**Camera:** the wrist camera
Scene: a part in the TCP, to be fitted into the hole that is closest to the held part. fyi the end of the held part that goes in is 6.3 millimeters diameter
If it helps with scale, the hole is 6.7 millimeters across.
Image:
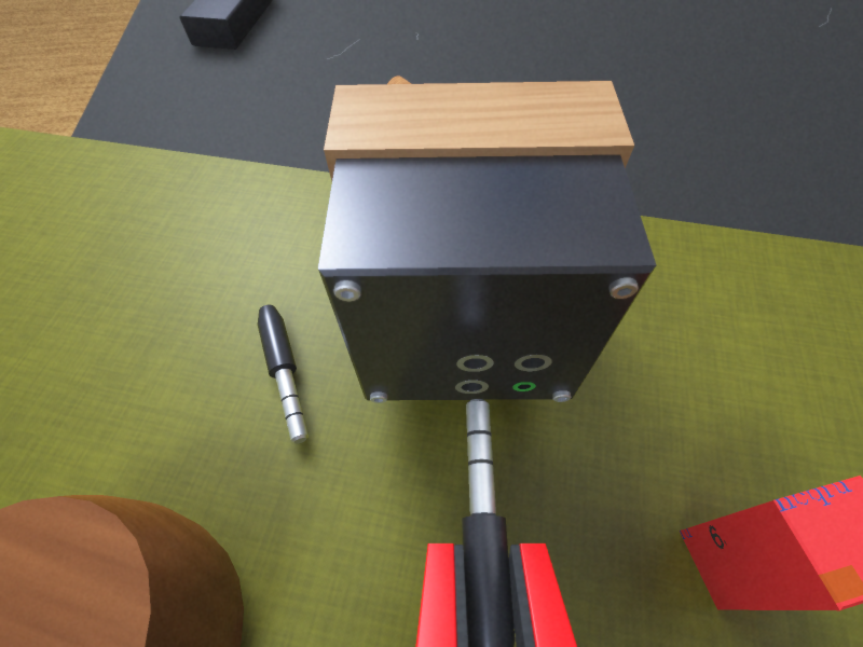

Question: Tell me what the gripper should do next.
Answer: It's lined up and straight, so slide it straight in.
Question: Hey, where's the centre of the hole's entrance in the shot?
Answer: [475, 363]
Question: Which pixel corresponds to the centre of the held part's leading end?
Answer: [477, 402]
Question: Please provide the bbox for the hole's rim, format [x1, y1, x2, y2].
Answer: [463, 358, 486, 368]
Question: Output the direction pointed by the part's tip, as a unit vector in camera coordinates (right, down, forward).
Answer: [0.00, -0.85, 0.53]
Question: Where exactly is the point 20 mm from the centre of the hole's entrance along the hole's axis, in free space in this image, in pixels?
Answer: [478, 430]
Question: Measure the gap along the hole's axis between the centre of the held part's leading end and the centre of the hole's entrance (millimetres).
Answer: 11.8 mm
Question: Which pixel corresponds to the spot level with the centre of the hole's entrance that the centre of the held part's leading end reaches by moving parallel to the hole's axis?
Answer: [475, 363]
